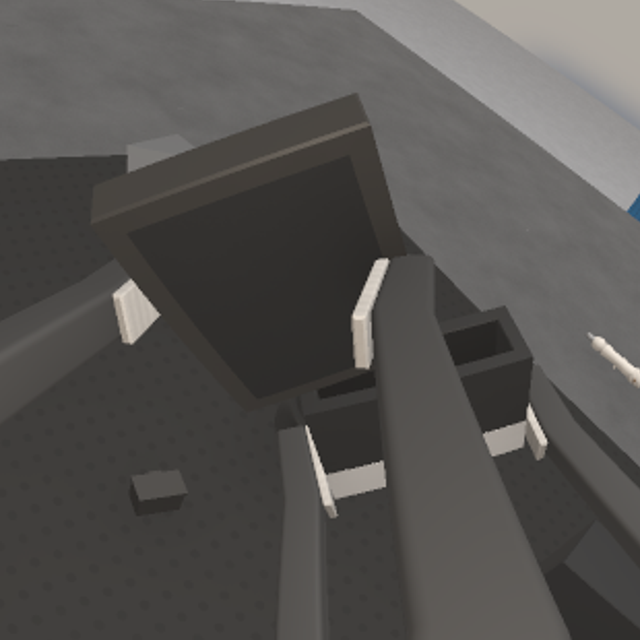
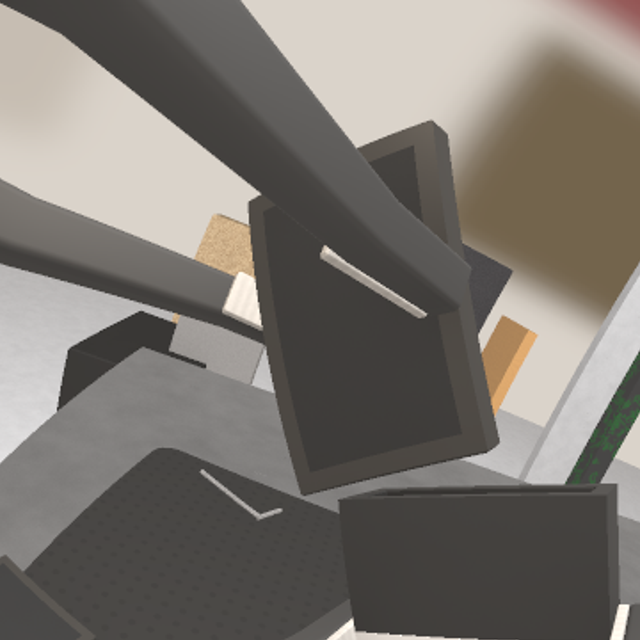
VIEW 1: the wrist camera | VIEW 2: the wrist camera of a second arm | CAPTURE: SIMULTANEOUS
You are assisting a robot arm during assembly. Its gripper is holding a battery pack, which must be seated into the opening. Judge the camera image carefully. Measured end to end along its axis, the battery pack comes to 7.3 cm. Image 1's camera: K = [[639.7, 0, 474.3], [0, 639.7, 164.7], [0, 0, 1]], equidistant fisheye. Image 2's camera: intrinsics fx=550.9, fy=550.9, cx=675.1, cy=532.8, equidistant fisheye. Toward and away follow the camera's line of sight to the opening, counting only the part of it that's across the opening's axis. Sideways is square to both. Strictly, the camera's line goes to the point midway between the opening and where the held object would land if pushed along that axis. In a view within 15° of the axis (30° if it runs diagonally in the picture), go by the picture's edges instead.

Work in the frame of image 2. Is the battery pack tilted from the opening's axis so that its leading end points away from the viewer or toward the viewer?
away
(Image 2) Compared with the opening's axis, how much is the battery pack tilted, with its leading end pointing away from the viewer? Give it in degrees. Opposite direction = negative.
4
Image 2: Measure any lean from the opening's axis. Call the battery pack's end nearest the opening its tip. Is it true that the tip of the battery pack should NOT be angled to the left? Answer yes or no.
no
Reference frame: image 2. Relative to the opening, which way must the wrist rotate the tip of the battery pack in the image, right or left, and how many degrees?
Left, 12 degrees
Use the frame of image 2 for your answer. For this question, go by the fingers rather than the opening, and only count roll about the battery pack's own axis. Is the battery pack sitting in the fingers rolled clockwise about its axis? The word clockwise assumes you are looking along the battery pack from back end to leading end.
no
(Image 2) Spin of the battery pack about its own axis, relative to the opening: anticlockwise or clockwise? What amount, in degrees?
anticlockwise, 1°
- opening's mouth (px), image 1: (411, 358)
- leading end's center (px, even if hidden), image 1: (335, 367)
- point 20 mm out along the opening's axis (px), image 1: (405, 305)
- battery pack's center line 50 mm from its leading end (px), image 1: (265, 242)
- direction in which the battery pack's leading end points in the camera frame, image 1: [0.09, 0.70, 0.70]
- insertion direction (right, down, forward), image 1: [0.00, 0.83, 0.56]
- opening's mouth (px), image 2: (476, 490)
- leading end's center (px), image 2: (394, 470)
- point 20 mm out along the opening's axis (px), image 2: (473, 397)
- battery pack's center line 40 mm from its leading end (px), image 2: (357, 296)
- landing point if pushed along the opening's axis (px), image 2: (396, 493)
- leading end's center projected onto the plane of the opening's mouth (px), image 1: (338, 379)
